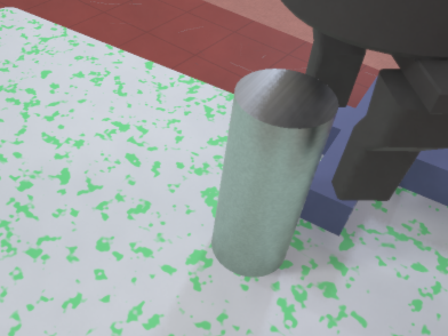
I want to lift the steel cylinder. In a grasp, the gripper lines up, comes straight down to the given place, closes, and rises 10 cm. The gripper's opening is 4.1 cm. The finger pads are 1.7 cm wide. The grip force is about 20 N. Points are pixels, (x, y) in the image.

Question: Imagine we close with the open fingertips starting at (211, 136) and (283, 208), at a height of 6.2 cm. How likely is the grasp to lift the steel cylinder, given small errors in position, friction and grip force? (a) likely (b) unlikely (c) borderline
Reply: c
